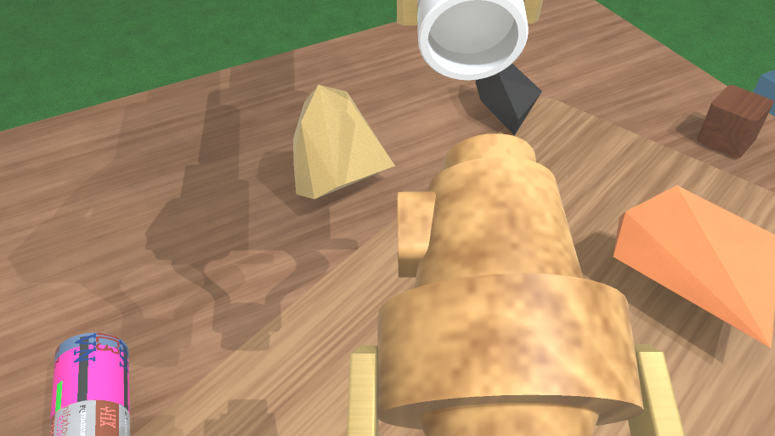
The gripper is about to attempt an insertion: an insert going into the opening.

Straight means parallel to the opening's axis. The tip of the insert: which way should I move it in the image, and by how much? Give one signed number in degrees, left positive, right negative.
2°
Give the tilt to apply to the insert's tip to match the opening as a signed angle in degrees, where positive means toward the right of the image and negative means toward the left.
-2°
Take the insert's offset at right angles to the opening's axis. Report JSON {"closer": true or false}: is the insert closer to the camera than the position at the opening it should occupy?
{"closer": false}
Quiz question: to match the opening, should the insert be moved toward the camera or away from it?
Toward it
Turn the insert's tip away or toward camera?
away
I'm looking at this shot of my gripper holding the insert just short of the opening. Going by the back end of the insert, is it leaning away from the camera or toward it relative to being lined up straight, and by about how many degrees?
Away from the camera, 11°
